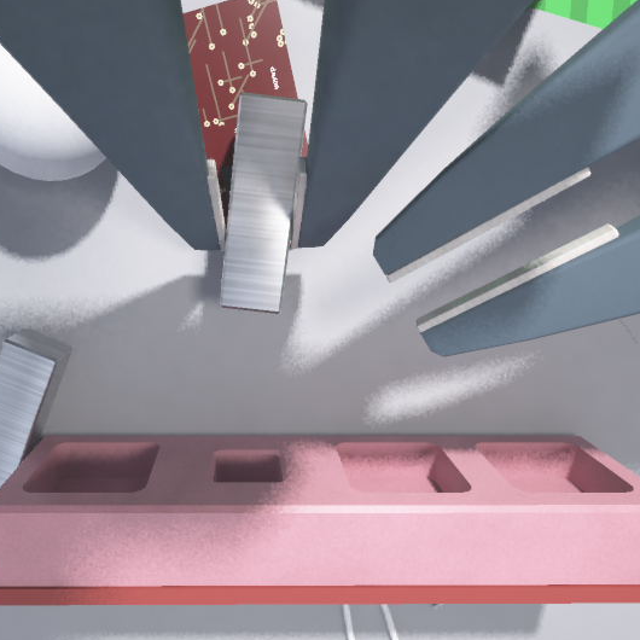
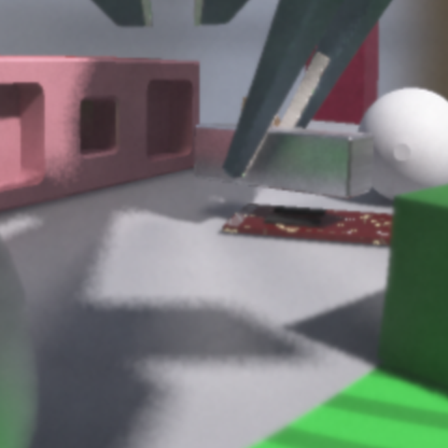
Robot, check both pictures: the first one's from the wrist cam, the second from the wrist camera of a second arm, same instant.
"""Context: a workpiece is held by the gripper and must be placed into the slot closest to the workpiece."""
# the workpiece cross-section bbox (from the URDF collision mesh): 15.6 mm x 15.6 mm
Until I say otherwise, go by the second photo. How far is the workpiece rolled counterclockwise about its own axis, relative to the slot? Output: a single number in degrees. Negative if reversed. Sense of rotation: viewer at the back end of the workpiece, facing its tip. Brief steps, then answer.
Across its tip, its midline runs from (209, 172) to (210, 125)
Matched to the slot, that would run from (209, 172) to (209, 125)
So it's rolled about 1° clockwise
Final answer: -1
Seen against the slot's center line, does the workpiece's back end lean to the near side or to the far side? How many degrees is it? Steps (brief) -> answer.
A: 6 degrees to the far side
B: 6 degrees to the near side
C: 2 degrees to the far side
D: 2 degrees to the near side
If it were straight, the workpiece would be seen about 59° from end-on
It's seen about 53° from end-on
Its back end leans 59 - 53 = 6° to the near side, so its tip points to the far side
Final answer: B
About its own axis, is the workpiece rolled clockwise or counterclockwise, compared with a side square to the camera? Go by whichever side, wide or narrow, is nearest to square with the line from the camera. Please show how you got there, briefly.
Across its tip, its midline runs from (209, 172) to (210, 125)
Square to the camera, that would run from (207, 172) to (212, 126)
So it's rolled about 8° counterclockwise
Final answer: counterclockwise
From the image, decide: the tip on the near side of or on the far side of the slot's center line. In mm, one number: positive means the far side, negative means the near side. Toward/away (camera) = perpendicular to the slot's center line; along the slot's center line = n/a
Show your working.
The second photo: tip at (209, 149), slot at (100, 126)
The first photo: tip at (250, 305), slot at (248, 465)
Let g be the gap along the axis, d the offset away from the second photo's camera, and s the offset downward in the second photo
s ≈ 4.4 mm
In the second photo it looks 33.0 mm out along the axis: 0.75 g + 0.66 d - 0.01 s = 33.0
In the first photo it looks 0.4 mm across the axis (right is positive): -0.99 d + 0.13 s = 0.4
Solving: g = 43.9 mm, d = 0.2 mm
Final answer: 0.2
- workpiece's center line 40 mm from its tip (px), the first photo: (268, 143)
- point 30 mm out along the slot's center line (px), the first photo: (248, 361)
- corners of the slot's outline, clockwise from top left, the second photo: (81, 100), (117, 98), (117, 150), (82, 156)
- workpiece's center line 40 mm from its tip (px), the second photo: (329, 162)
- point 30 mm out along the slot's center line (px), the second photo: (172, 131)
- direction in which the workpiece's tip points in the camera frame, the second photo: [-0.75, -0.09, 0.65]
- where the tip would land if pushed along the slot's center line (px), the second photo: (99, 139)
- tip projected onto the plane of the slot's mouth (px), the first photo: (249, 458)
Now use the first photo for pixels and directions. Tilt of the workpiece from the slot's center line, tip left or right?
left
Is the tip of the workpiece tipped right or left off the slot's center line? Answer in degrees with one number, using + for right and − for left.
-6
